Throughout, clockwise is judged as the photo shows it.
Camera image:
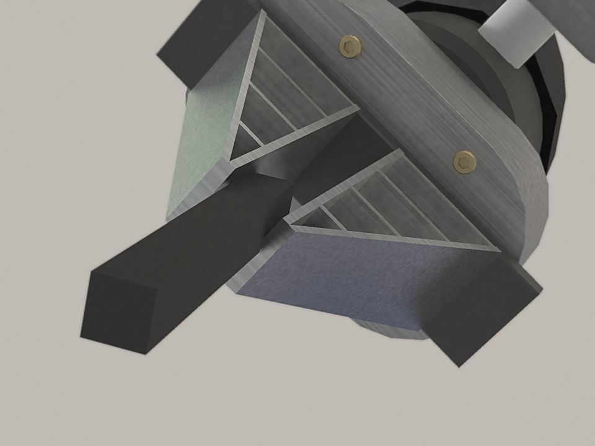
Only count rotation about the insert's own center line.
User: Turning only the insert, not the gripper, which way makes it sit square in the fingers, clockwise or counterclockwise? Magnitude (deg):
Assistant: 32° clockwise
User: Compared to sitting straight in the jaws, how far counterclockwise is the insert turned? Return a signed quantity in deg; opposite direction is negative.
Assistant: 32
